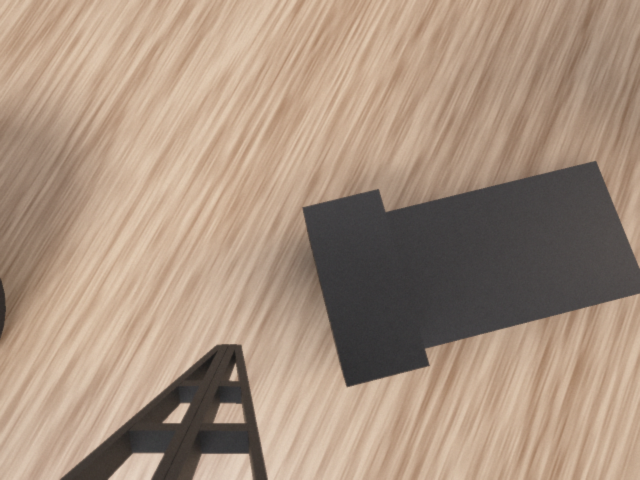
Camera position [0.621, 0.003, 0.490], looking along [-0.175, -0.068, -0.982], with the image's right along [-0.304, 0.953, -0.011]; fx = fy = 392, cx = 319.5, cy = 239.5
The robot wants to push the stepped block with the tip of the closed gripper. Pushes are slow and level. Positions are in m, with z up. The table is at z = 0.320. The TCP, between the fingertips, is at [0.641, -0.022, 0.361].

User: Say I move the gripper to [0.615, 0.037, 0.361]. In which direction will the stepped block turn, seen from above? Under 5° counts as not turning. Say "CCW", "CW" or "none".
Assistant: CCW

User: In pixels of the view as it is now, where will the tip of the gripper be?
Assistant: [430, 328]

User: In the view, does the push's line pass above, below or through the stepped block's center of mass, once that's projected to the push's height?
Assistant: Below it

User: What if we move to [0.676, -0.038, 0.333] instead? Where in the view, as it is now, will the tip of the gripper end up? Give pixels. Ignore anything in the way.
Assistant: [175, 421]

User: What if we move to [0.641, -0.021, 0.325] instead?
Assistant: [252, 343]
